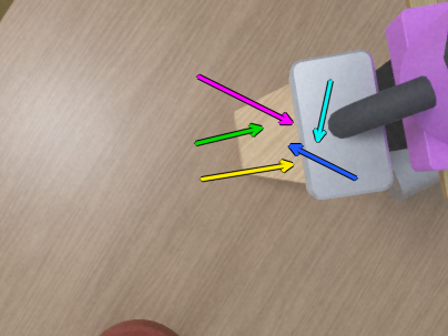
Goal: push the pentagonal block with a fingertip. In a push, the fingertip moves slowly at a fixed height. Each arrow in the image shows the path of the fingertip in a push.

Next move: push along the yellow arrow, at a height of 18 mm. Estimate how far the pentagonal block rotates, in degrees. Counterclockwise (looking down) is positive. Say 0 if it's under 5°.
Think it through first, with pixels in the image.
The push goes from [202, 179] to [291, 164].
In the image, it goes mostly right.
The center of mass is at [279, 137].
The push's line passes below the center of mass.
Pushing right, below the center of mass, turns it counterclockwise.
Answer: 27
